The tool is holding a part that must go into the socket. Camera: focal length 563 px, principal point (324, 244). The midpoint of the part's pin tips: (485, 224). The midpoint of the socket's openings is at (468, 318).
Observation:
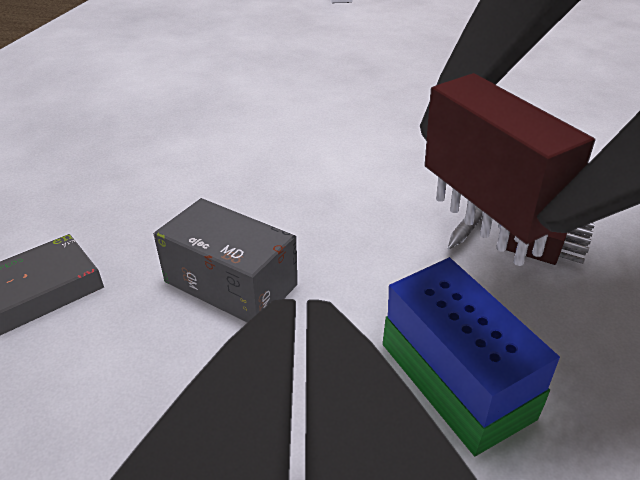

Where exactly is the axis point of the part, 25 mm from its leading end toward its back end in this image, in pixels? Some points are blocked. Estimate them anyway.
(504, 123)
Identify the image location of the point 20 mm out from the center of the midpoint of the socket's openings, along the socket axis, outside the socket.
(478, 261)
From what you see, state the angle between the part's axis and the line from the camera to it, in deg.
51°
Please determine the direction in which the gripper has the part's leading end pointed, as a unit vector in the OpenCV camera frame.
[0.05, 0.75, 0.66]
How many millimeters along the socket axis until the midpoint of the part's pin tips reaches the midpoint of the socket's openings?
31.2 mm
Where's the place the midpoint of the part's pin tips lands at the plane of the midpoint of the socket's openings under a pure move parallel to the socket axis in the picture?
(468, 318)
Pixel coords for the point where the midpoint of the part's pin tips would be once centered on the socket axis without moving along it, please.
(485, 224)
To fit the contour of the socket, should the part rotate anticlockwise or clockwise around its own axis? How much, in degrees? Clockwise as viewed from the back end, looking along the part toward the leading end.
0°
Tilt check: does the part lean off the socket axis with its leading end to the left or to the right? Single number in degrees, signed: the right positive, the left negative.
0
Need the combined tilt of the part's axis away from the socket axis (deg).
0°
